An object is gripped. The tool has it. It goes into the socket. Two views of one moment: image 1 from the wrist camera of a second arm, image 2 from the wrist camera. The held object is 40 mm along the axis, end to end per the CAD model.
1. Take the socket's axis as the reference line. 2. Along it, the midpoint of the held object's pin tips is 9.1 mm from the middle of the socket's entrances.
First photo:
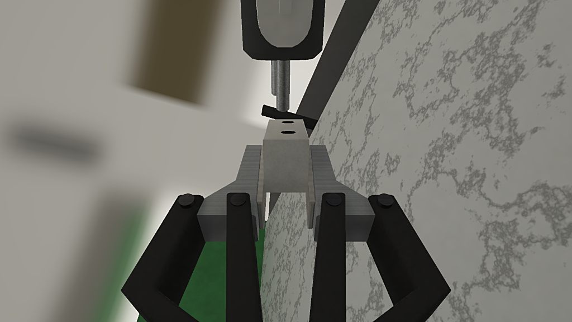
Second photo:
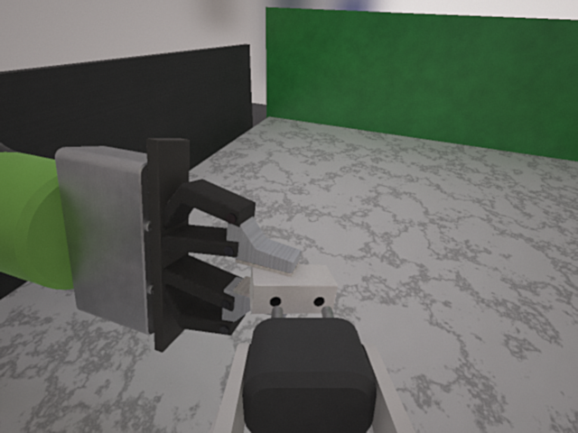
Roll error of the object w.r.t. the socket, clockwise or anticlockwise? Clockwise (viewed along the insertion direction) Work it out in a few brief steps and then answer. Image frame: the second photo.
Across its tip, its midline runs from (272, 309) to (332, 309)
Matched to the socket, that would run from (272, 306) to (331, 313)
So it's rolled about 7° anticlockwise
Answer: Anticlockwise
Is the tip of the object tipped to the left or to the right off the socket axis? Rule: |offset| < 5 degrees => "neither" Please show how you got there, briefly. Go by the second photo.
Tip at (302, 309)
30 mm back along its center line: (307, 379)
If it were straight, that would be at (325, 379)
The difference has a component of 17.3 px to the left
At about 3.58 px/mm, that's 17.3 / 3.58 = 4.8 mm
Its rear end leans asin(4.8 / 30) = 9° that way, so its tip points to the right
Answer: Right
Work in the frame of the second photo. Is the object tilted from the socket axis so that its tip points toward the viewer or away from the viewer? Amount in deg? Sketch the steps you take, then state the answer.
Tip at (302, 309)
30 mm back along its center line: (307, 379)
If it were straight, that would be at (325, 379)
The difference has a component of 4.4 px toward the viewer
At about 2.52 px/mm, that's 4.4 / 2.52 = 1.7 mm
Its rear end leans asin(1.7 / 30) = 3° that way, so its tip points away from the viewer
Answer: Away, 3 degrees
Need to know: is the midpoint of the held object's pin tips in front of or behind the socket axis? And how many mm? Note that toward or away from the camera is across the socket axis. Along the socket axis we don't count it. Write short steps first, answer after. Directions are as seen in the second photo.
The second photo: tip at (302, 309), socket at (297, 301)
The first photo: tip at (279, 101), socket at (288, 126)
Let g be the gap along the axis, d the offset away from the second photo's camera, and s the offset to the right in the second photo
s ≈ 0.6 mm
In the second photo it looks 3.4 mm out along the axis: 0.63 g + 0.78 d = 3.4
In the first photo it looks 8.8 mm out along the axis: 0.98 g + 0.08 d + 0.18 s = 8.8
Solving: g = 9.1 mm, d = -3.0 mm
Answer: In front, 3.0 mm
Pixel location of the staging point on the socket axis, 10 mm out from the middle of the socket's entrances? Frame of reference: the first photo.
(288, 99)
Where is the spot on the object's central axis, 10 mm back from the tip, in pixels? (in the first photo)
(279, 73)
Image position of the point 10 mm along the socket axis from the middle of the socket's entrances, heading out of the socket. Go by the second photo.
(302, 317)
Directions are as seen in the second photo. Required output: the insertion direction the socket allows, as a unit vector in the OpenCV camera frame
[-0.17, -0.33, 0.93]
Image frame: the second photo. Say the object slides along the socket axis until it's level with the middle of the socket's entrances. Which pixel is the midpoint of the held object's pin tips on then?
(297, 295)
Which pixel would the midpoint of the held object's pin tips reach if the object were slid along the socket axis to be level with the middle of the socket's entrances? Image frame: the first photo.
(279, 127)
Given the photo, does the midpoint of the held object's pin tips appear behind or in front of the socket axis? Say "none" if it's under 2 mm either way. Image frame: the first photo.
none
